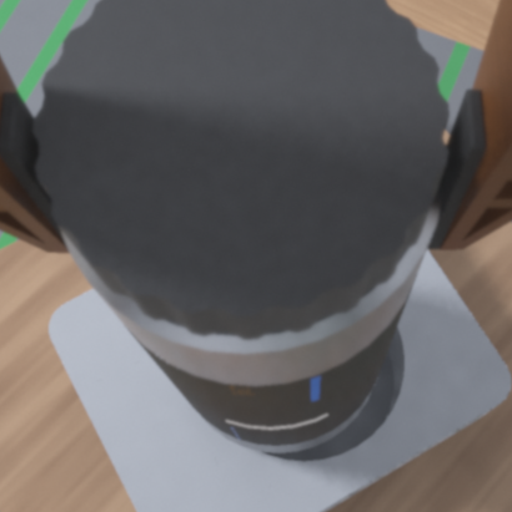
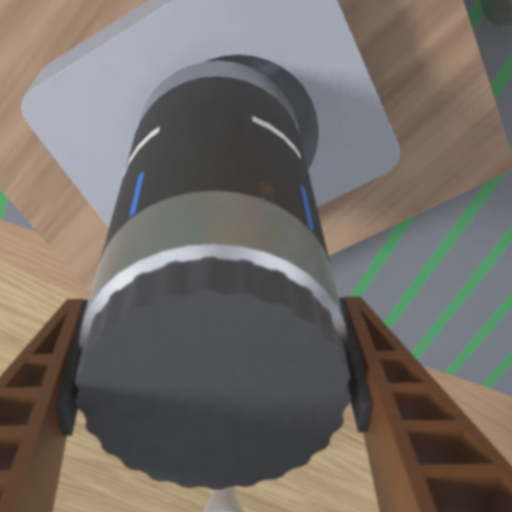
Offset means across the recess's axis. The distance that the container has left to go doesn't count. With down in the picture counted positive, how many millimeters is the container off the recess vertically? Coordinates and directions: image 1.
-0.7 mm
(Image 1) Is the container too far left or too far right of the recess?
left
